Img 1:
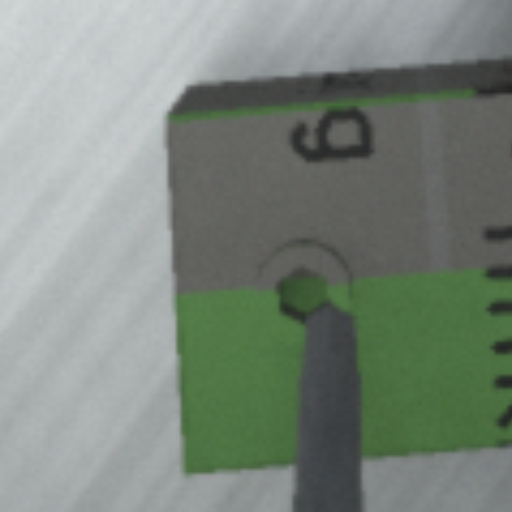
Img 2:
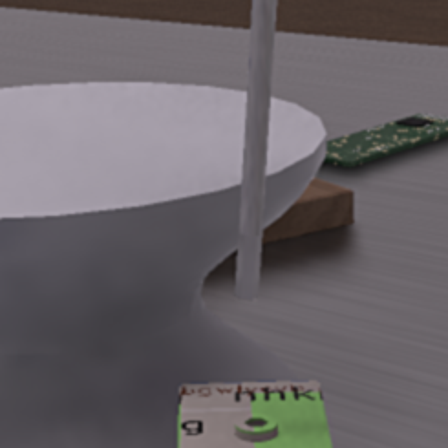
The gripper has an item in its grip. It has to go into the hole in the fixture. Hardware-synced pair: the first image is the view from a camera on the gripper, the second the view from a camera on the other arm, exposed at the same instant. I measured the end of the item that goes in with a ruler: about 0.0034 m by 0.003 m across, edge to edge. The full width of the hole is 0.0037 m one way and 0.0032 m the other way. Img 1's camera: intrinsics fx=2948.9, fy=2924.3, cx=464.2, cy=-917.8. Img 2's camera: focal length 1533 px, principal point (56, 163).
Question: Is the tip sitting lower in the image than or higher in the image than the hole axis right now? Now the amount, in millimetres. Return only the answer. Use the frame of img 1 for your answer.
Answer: higher, 0.9 mm

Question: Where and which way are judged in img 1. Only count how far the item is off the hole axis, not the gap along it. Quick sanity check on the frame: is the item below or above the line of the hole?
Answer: Above

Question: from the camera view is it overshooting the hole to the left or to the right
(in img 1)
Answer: to the right

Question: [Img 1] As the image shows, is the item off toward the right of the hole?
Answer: Yes

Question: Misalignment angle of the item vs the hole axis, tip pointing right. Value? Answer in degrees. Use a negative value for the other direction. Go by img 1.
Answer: -1

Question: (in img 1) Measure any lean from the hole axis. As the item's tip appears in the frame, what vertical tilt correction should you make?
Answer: Tip tilted down

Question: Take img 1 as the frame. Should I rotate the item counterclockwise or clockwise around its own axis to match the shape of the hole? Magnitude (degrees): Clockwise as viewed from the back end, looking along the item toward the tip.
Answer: counterclockwise, 3°
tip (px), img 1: (331, 331)
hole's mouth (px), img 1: (303, 295)
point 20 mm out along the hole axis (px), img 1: (290, 351)
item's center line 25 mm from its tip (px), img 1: (328, 466)
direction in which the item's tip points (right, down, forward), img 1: [-0.04, 0.14, 0.99]
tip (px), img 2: (246, 297)
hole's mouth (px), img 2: (256, 422)
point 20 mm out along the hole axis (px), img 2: (251, 296)
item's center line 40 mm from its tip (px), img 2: (262, 30)
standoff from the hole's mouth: 18.9 mm
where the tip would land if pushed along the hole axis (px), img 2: (250, 416)
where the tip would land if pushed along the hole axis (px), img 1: (339, 280)

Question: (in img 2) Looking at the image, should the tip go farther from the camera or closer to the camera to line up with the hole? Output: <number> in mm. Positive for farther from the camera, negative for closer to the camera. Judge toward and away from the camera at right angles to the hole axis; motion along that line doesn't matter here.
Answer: -2.4

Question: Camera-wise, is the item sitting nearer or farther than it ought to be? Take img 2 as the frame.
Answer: farther

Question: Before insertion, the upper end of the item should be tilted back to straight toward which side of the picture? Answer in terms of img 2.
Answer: Left

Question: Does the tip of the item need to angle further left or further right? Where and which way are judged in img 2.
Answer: Further right
